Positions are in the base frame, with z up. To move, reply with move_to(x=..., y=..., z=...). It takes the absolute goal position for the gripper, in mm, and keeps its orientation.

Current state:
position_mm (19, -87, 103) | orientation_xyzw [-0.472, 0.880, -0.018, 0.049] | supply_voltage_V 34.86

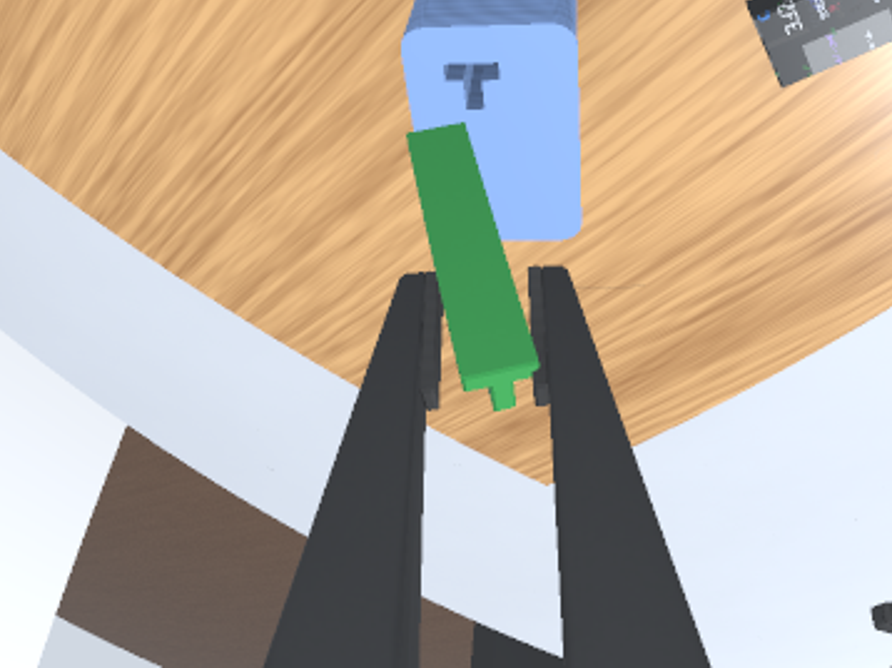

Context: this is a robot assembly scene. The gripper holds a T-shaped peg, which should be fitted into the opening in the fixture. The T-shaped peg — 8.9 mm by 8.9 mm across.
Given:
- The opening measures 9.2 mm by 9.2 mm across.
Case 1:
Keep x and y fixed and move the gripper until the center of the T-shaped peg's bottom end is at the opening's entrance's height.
move_to(x=19, y=-87, z=86)
